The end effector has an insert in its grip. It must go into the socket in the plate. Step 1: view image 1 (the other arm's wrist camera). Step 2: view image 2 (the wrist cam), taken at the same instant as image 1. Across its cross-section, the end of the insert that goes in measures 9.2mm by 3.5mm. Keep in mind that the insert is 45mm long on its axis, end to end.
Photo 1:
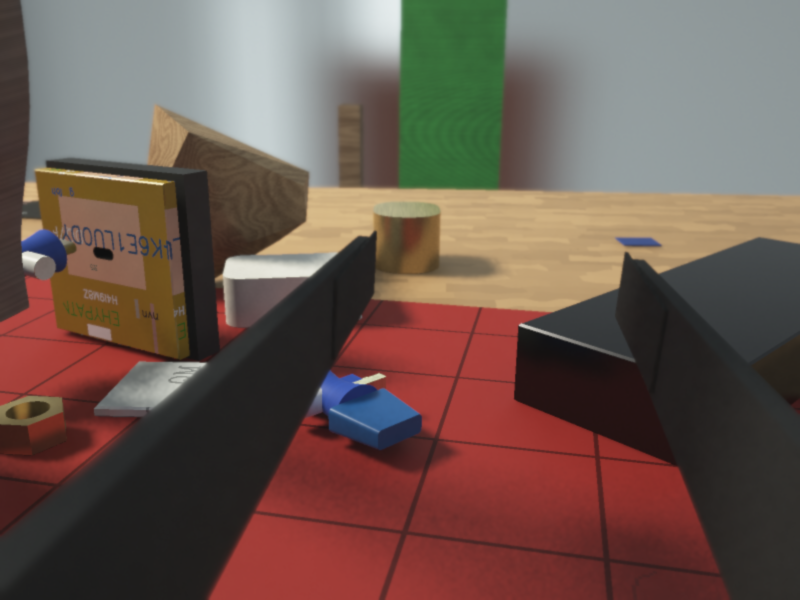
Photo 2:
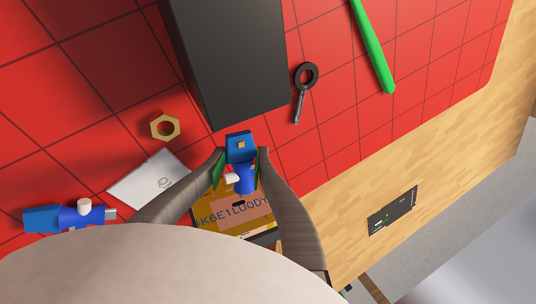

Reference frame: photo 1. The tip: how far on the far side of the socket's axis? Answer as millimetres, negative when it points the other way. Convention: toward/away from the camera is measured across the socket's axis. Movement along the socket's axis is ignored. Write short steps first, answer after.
Photo 1: tip at (67, 245), socket at (103, 253)
Photo 2: tip at (246, 194), socket at (238, 203)
Let g be the gap along the axis, d the offset away from photo 1's camera, and s the offset downward in photo 1
s ≈ -5.3 mm
In photo 1 it looks 9.5 mm out along the axis: 0.79 g + 0.61 d + 0.01 s = 9.5
In photo 2 it looks 5.7 mm across the axis (right is positive): 0.86 d - 0.52 s = 5.7
Solving: g = 9.4 mm, d = 3.4 mm
Final answer: 3.4
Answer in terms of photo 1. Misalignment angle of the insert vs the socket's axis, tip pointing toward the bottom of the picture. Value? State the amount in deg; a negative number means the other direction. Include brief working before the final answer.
Tip at (67, 245)
10 mm back along its center line: (39, 254)
If it were straight, that would be at (39, 252)
The difference has a component of 2.4 px toward the bottom of the picture
At about 3.32 px/mm, that's 2.4 / 3.32 = 0.7 mm
Its rear end leans asin(0.7 / 10) = 4° that way, so its tip points toward the top of the picture
Final answer: -4
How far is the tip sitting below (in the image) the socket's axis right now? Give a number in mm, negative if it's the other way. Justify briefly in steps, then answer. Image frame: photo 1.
Tip at (67, 245), socket at (103, 253)
Gap along the axis ≈ 9.4 mm
Pushed straight in, it lands at (91, 239)
Its miss has a component of 16.3 px toward the top of the picture
Scale that way ≈ 3.1 px/mm
Offset = 16.3 / 3.1 = 5.3 mm
Final answer: -5.3
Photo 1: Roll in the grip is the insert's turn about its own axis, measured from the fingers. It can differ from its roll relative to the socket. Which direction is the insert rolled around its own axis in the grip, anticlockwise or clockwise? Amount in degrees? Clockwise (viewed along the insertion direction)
22° anticlockwise
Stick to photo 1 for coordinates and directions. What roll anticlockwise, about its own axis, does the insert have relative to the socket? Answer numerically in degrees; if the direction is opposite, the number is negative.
-3
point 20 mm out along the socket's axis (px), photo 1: (49, 267)
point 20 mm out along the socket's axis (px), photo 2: (235, 181)
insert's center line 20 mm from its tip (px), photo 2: (243, 170)
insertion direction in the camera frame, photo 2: [0.02, 0.82, 0.57]
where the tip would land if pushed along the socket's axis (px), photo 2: (247, 205)
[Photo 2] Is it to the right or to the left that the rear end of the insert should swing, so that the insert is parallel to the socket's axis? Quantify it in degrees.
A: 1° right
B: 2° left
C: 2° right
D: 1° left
C
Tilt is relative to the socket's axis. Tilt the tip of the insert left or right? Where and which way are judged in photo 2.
Left
